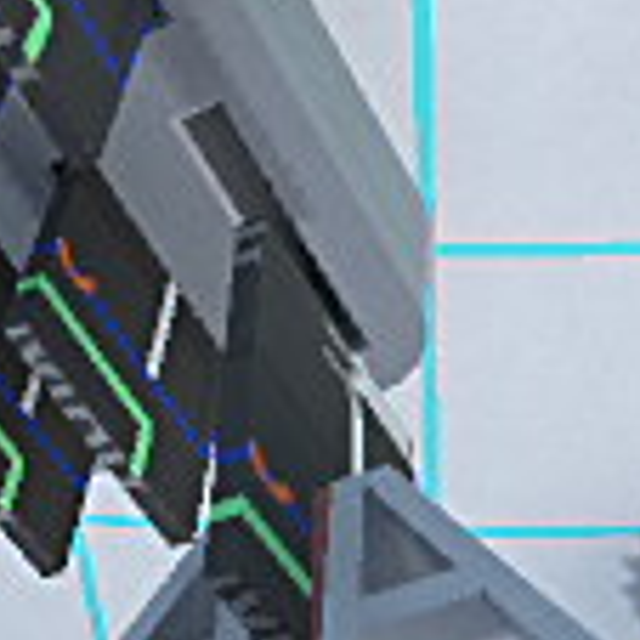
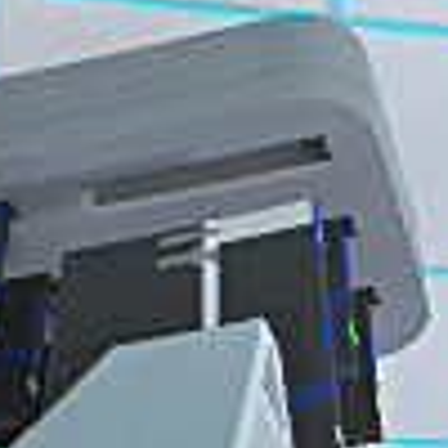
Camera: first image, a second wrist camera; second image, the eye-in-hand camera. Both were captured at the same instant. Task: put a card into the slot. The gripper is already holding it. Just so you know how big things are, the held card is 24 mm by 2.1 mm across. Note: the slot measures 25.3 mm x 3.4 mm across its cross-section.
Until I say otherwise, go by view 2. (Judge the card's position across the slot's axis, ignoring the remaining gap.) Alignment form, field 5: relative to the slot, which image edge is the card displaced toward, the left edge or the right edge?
Left edge
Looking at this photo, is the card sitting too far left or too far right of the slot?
It's sitting too far left.
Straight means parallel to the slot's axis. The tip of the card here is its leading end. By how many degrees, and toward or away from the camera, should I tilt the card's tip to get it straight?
4 degrees, toward the camera.
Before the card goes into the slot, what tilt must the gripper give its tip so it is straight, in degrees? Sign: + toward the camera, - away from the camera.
+4°
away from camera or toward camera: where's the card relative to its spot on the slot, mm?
toward camera, 5.7 mm
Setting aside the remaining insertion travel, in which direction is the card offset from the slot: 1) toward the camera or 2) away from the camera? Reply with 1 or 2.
1
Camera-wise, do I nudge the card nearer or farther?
farther
